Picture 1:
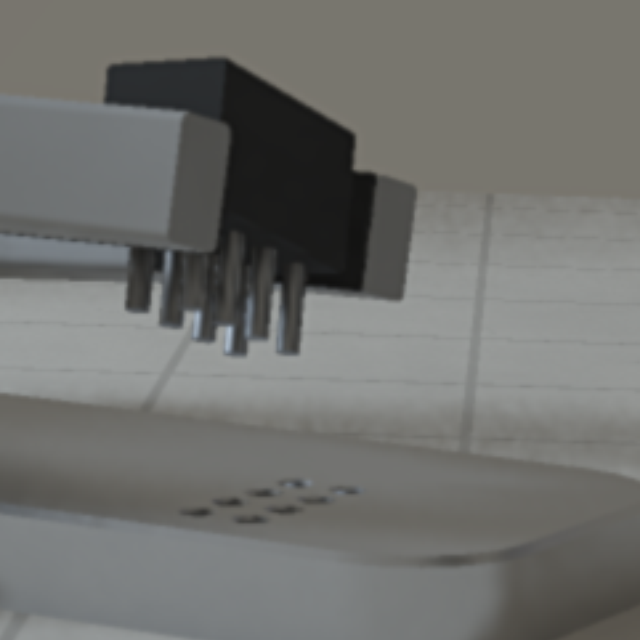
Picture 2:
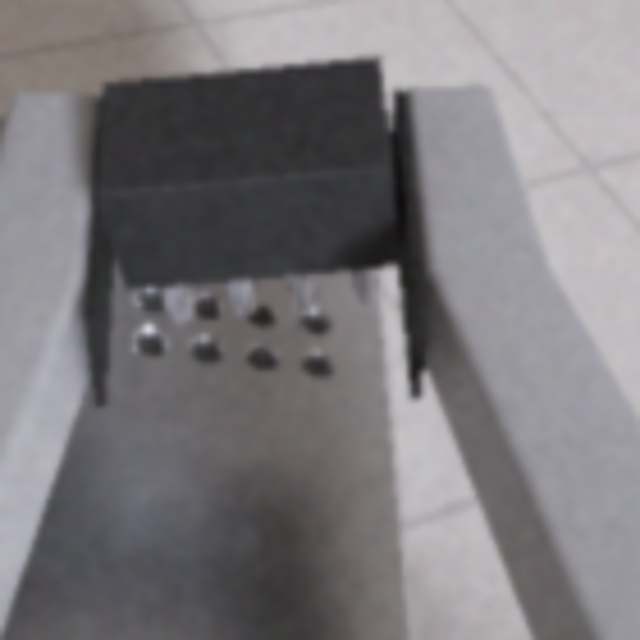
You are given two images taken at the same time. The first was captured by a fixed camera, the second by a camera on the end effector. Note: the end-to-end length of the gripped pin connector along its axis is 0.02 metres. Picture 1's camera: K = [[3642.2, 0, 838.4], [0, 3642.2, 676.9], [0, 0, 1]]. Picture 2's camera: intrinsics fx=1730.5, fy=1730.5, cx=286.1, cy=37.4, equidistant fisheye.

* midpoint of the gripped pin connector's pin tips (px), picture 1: (213, 332)
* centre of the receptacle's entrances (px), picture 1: (273, 500)
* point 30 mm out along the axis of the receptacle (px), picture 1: (277, 137)
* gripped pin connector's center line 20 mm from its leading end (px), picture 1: (235, 98)
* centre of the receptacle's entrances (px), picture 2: (234, 331)
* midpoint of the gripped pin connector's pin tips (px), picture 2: (274, 278)
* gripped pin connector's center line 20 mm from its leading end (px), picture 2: (240, 122)
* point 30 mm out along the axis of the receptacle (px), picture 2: (315, 85)
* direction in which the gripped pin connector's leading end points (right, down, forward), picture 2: [0.12, 0.68, 0.72]
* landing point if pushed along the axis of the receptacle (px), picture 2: (239, 380)
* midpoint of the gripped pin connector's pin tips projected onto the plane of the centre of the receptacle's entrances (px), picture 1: (212, 493)
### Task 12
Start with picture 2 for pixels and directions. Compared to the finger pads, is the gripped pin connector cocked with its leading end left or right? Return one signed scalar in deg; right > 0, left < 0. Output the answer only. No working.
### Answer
+7
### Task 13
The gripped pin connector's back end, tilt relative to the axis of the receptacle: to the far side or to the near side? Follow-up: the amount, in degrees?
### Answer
near side, 13°
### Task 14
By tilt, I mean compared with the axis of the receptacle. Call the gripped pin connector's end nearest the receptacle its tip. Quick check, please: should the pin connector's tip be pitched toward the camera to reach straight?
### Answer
Yes
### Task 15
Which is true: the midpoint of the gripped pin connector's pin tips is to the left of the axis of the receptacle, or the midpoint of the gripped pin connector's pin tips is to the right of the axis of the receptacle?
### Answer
right
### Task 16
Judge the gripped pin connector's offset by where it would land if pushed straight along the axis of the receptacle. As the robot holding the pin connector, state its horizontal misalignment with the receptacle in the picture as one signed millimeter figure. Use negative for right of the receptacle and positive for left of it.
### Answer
-1.8 mm
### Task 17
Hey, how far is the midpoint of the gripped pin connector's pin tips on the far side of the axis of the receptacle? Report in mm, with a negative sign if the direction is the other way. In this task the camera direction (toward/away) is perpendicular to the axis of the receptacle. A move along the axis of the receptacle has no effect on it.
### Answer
-5.4
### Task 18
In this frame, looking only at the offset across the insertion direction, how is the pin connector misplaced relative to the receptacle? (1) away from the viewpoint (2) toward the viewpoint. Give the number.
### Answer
2
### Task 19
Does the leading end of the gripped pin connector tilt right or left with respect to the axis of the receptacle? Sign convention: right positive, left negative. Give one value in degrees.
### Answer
+18
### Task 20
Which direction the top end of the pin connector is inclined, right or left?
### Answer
It is inclined to the left.
